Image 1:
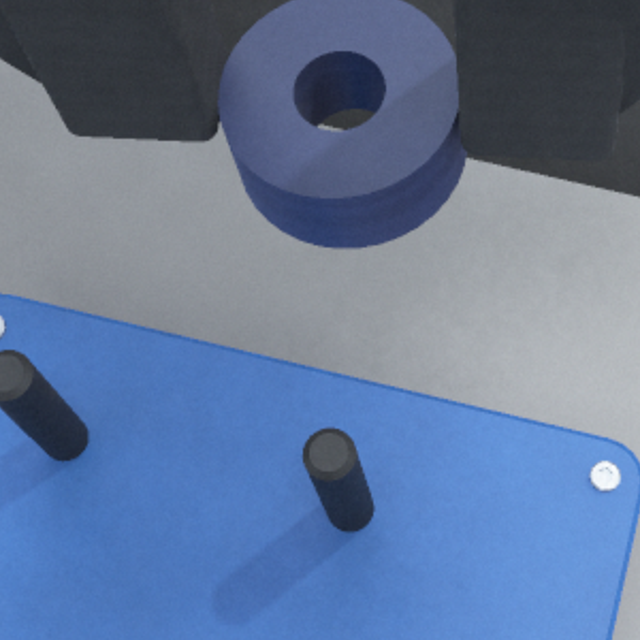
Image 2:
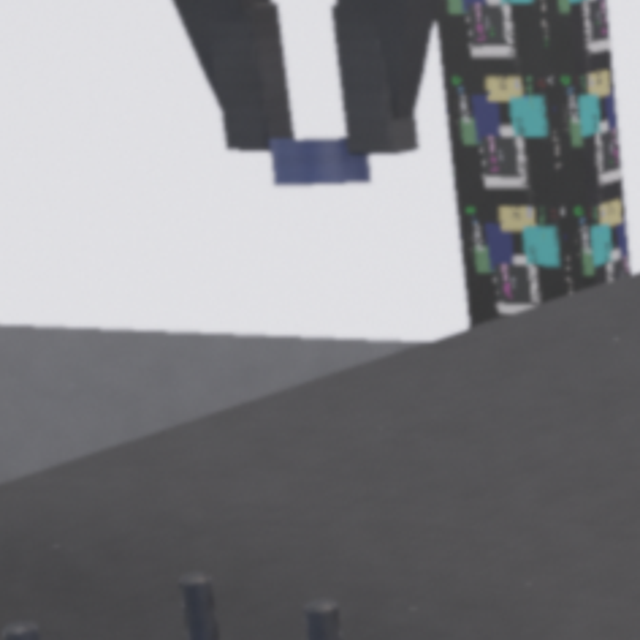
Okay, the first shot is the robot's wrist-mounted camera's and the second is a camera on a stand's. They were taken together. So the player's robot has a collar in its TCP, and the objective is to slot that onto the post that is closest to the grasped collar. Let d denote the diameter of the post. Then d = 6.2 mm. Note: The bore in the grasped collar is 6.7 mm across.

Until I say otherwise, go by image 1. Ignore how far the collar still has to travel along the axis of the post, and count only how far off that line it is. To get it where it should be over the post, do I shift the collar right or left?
left

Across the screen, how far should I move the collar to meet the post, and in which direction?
8.7 mm to the left

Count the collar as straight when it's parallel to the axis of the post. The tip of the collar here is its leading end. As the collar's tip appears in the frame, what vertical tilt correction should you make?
Tip tilted up

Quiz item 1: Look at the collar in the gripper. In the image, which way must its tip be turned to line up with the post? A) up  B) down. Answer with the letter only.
A

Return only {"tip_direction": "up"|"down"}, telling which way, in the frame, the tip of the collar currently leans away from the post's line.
{"tip_direction": "down"}

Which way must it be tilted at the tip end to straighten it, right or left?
left

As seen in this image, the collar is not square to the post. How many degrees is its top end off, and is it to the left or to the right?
3 degrees, to the left

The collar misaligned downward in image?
No
